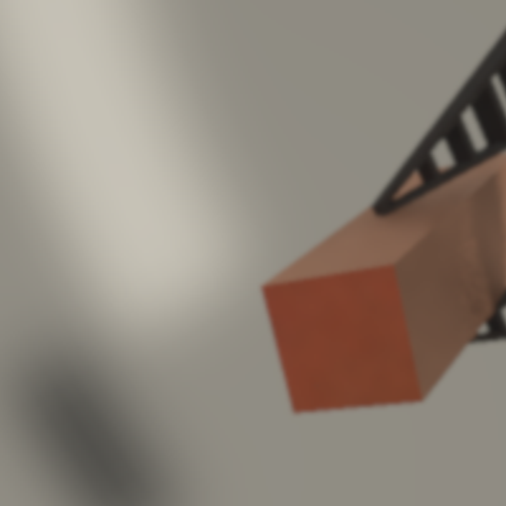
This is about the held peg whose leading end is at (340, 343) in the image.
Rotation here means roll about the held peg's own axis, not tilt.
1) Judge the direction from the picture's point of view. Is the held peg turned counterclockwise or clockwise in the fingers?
Clockwise
